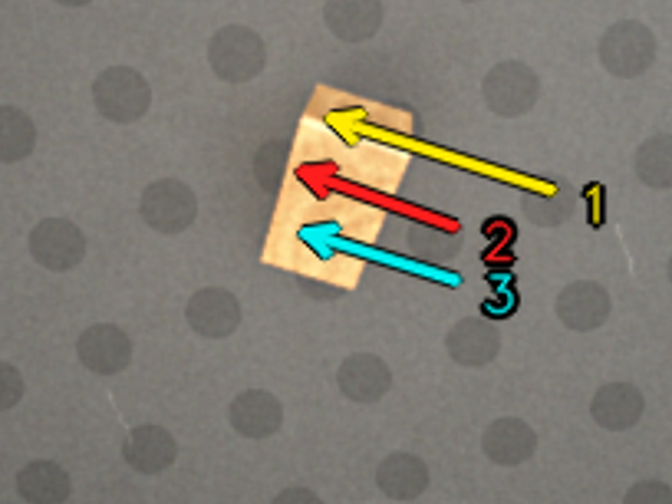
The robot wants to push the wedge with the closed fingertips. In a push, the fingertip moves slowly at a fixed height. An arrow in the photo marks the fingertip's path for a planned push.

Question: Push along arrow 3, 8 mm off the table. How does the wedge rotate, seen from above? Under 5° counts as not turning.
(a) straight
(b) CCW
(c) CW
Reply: c
